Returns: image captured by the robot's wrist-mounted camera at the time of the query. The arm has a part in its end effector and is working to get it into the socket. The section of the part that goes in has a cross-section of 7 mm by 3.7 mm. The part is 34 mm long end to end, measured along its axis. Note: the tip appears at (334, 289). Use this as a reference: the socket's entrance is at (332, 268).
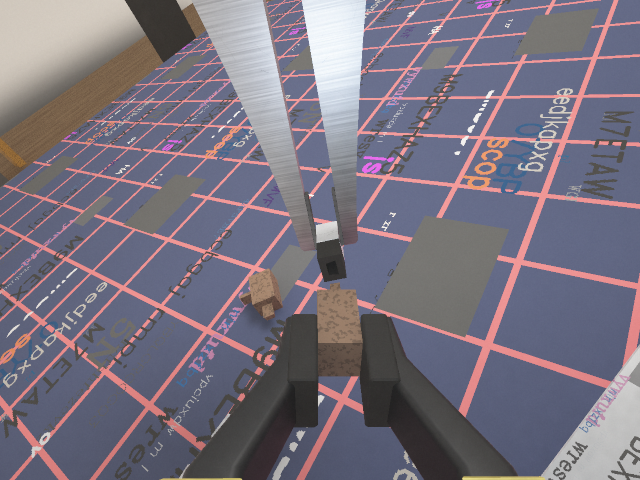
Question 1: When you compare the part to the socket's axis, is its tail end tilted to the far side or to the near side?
Near side
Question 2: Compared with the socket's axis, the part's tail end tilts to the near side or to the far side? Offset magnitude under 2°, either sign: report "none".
Near side
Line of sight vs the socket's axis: 41°
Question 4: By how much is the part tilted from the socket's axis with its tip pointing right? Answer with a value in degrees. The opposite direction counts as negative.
+1
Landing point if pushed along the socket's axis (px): (333, 272)
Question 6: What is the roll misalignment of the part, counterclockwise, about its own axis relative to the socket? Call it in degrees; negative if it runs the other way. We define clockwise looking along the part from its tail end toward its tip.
-14
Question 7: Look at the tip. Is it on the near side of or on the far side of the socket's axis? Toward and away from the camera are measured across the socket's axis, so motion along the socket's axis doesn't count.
Far side
